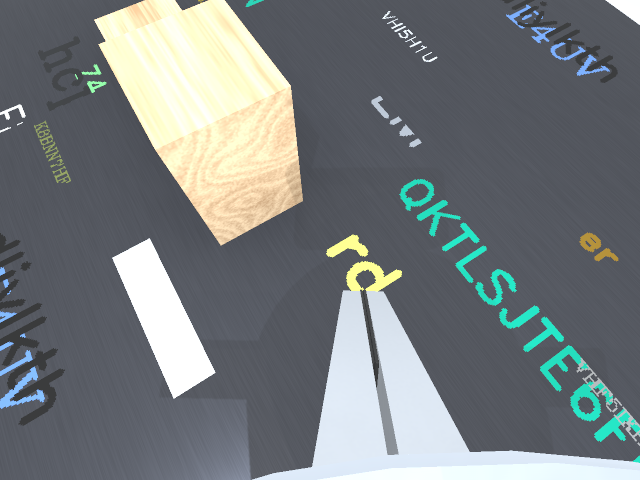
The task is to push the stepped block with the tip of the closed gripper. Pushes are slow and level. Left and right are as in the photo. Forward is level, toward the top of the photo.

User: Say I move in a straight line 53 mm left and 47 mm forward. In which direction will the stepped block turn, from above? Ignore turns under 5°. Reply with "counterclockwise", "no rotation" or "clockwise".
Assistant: clockwise
